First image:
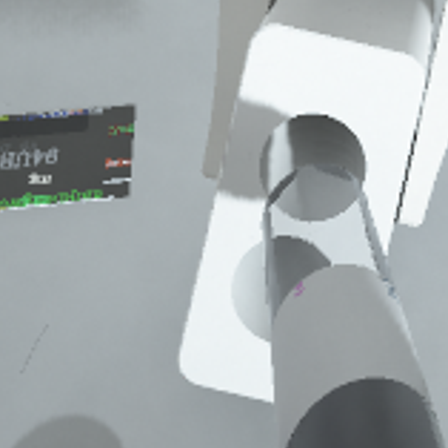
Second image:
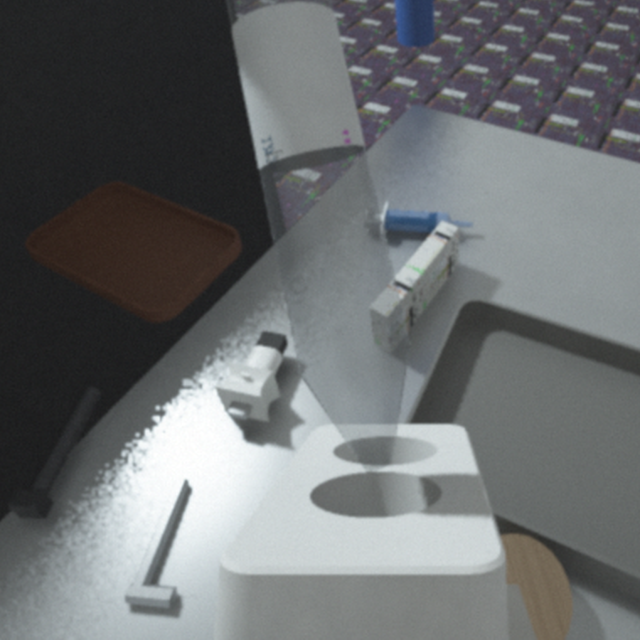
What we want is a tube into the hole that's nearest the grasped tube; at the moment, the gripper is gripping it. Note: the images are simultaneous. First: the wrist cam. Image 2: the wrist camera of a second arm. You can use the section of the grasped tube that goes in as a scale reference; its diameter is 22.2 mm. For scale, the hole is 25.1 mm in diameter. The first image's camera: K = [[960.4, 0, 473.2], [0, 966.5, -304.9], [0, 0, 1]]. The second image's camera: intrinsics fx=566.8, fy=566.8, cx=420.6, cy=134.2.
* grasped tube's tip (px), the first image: (307, 177)
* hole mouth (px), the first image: (312, 167)
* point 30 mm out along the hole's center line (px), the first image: (287, 237)
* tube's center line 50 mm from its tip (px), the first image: (330, 297)
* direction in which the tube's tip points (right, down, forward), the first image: [-0.25, 0.06, 0.97]
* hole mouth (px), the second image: (376, 492)
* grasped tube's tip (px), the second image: (378, 464)
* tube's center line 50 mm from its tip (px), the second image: (324, 210)
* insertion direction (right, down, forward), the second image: [0.00, 0.97, -0.26]
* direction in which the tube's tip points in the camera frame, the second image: [0.24, 0.96, -0.16]
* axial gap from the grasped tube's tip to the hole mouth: 4.8 mm
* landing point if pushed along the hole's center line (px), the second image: (378, 491)
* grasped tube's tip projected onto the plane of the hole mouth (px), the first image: (311, 167)
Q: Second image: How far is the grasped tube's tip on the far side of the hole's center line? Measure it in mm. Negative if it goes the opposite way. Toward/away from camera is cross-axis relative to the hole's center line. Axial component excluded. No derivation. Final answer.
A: 0.1
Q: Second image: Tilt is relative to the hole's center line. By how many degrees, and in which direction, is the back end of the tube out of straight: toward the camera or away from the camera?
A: 4.6°, toward the camera
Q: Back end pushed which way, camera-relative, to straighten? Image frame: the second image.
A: Away from the camera.
